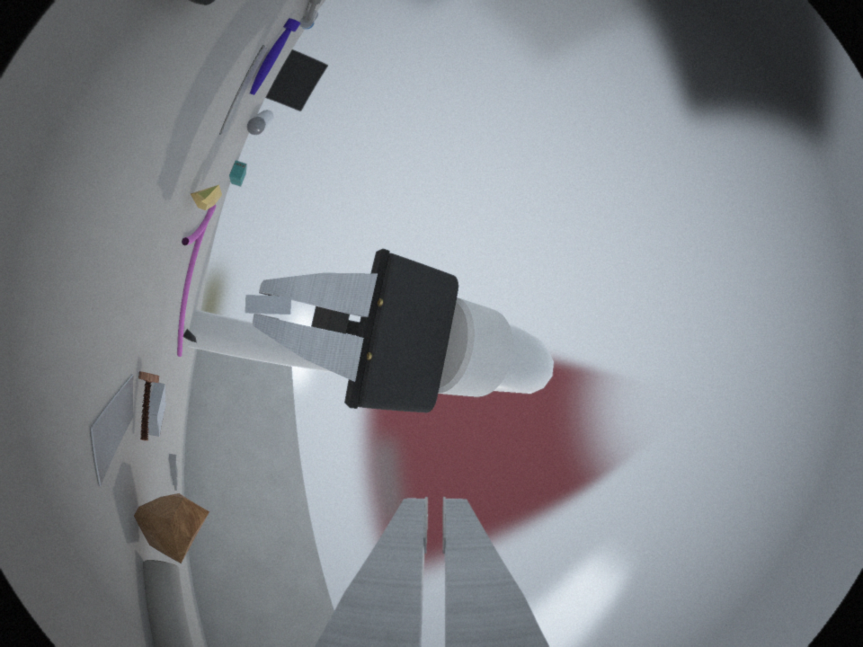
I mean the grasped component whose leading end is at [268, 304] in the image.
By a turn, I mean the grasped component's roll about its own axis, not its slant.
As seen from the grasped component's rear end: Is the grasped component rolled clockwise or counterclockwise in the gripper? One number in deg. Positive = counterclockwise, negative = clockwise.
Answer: -11
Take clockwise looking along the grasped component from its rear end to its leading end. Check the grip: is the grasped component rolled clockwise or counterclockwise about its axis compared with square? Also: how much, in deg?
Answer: Clockwise, 11°
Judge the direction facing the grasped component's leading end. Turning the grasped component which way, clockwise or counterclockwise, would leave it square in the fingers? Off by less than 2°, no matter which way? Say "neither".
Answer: Clockwise
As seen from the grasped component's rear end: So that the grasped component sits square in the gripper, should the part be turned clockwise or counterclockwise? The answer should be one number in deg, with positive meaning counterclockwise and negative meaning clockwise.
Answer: 11
